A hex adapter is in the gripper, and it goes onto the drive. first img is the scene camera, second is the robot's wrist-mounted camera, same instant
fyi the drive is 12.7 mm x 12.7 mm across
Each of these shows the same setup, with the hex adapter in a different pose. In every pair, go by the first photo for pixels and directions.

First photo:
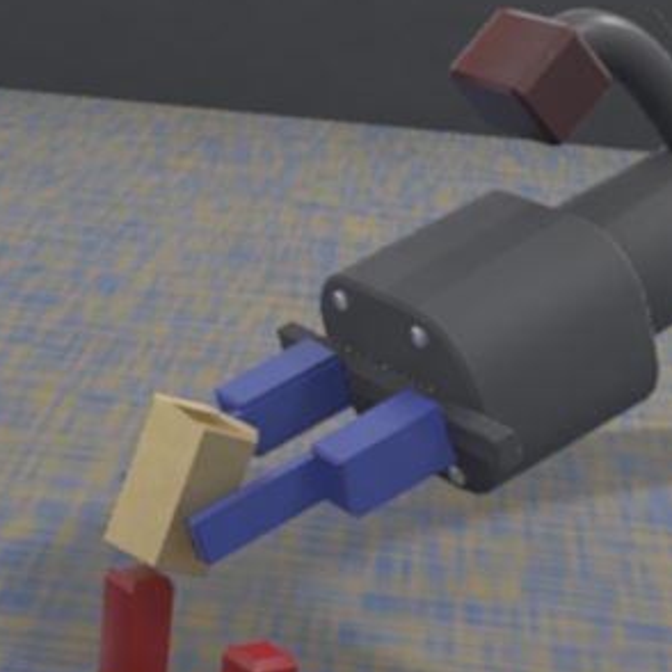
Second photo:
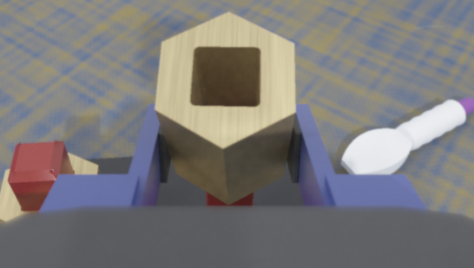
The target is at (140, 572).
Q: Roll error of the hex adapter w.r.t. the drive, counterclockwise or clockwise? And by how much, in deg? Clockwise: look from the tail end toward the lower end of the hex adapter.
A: 7° clockwise
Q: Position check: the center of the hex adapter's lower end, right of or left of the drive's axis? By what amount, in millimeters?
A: 3.4 mm right
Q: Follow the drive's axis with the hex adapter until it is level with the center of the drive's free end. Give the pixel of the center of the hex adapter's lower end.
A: (154, 570)
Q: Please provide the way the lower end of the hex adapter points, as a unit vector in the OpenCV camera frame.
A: [-0.34, 0.94, 0.09]
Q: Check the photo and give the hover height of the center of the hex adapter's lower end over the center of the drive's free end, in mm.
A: 4.5

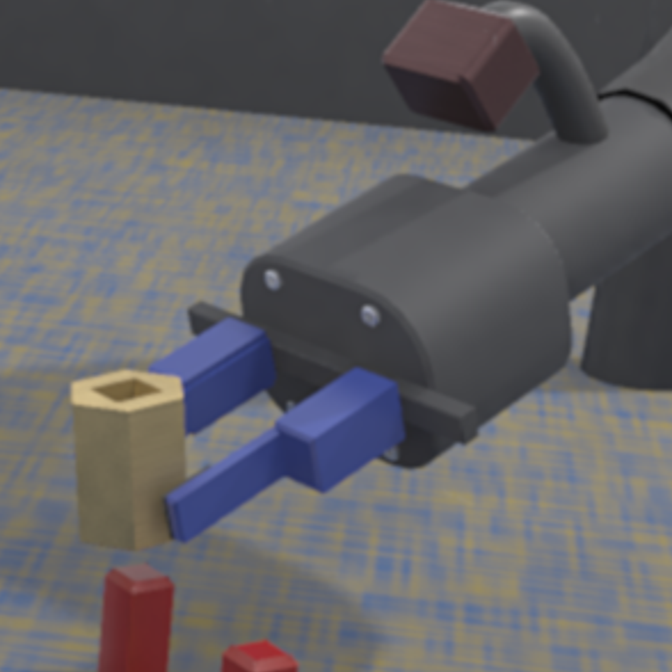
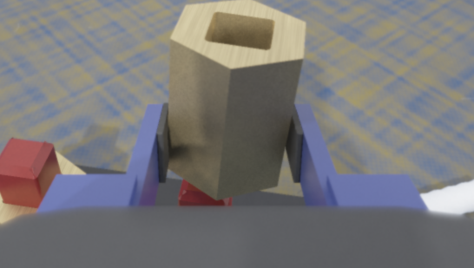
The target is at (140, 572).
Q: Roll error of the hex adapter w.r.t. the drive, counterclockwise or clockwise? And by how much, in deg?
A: 0°
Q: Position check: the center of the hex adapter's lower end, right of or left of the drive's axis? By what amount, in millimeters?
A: 2.5 mm left
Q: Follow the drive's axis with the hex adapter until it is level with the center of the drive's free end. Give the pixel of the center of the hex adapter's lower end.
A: (130, 565)
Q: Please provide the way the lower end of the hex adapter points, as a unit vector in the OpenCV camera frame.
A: [0.05, 0.97, 0.23]
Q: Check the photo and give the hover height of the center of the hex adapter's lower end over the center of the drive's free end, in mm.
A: 9.5

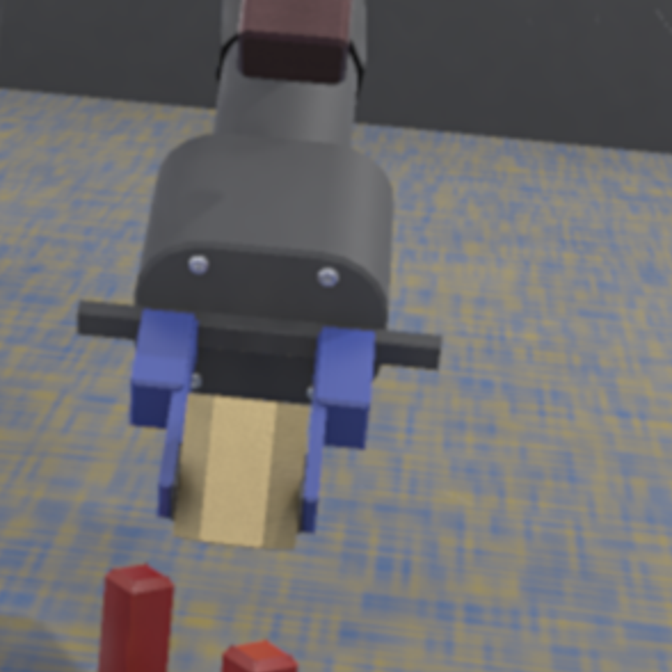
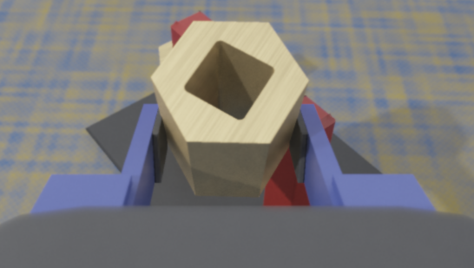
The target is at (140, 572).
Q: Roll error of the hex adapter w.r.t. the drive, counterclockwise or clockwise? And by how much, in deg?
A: 20° counterclockwise
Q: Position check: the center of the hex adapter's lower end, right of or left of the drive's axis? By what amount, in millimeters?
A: 21.7 mm right
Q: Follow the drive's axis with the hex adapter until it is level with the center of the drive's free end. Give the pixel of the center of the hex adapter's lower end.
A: (232, 559)
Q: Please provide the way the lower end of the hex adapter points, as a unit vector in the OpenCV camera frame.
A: [-0.11, 0.99, -0.11]
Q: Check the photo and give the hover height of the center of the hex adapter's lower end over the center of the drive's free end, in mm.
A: 4.1
